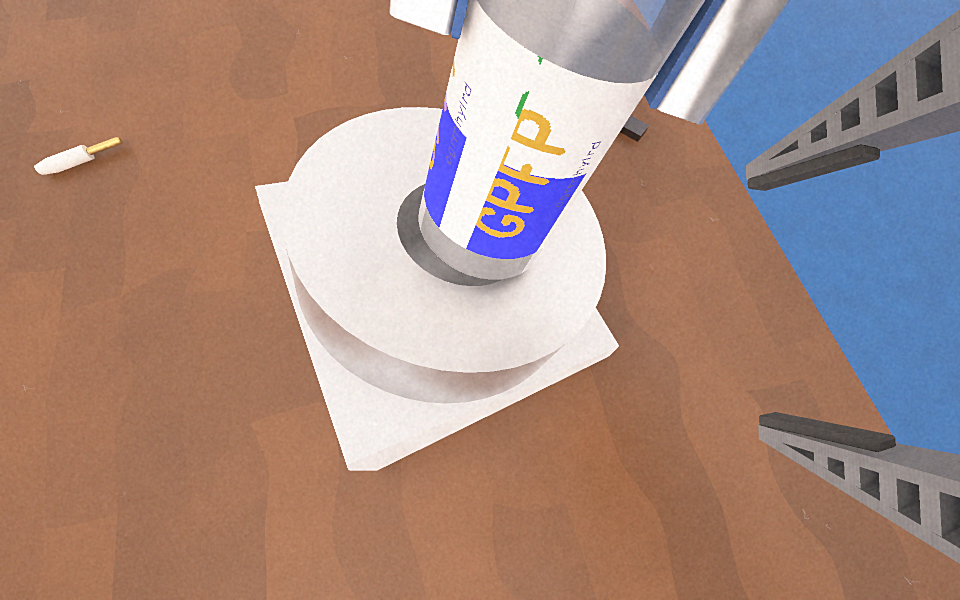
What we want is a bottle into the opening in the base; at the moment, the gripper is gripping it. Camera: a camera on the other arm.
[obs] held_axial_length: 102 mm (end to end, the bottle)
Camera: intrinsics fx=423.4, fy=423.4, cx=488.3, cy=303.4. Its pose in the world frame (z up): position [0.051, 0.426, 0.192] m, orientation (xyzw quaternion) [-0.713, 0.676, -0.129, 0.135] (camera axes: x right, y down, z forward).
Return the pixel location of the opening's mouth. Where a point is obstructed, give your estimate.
[463, 229]
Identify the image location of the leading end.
[480, 230]
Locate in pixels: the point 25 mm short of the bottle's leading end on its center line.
[502, 177]
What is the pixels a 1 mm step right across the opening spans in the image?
2.9
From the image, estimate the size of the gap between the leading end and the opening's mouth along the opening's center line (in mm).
1
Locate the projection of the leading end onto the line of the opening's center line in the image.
[464, 227]
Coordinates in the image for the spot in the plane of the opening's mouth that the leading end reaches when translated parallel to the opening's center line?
[479, 232]
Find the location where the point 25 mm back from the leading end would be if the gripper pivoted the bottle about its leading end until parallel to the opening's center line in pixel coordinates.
[501, 179]
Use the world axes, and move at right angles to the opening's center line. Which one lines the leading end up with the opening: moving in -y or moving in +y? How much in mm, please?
6 mm +y
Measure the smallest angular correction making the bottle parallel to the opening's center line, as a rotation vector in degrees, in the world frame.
[-1, -2, 0]
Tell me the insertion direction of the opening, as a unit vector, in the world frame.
[-0.14, 0.26, -0.95]
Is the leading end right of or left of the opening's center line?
Right
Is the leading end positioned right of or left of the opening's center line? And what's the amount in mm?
6 mm right
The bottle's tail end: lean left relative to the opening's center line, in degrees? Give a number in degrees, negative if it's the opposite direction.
-1
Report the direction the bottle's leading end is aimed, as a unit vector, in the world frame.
[-0.18, 0.28, -0.94]
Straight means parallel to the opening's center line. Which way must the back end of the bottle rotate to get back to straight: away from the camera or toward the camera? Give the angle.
Toward the camera, 3°
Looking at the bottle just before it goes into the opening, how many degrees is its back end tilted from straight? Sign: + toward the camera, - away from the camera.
-3°
